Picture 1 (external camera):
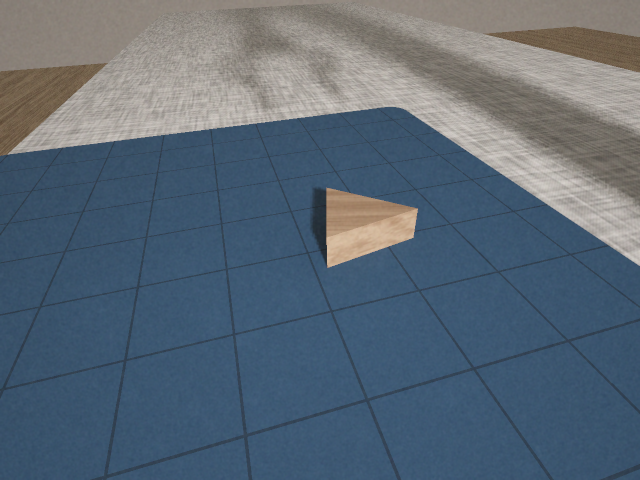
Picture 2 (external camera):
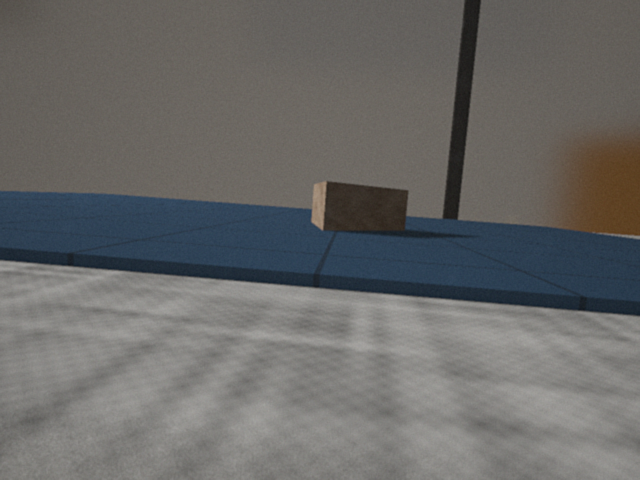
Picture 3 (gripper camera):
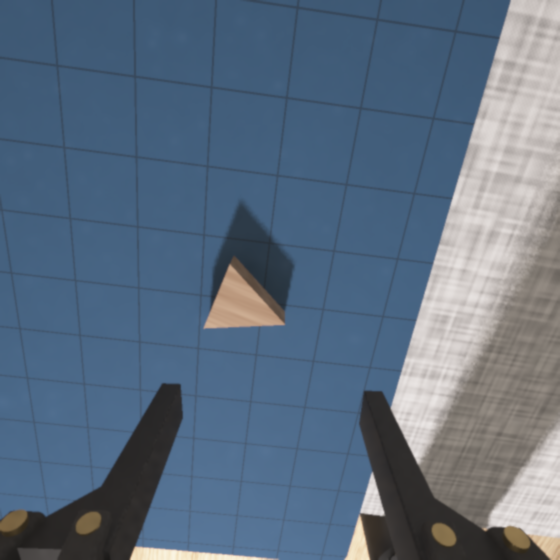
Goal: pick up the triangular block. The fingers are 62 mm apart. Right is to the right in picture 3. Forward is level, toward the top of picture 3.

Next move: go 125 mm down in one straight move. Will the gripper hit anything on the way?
Yes.
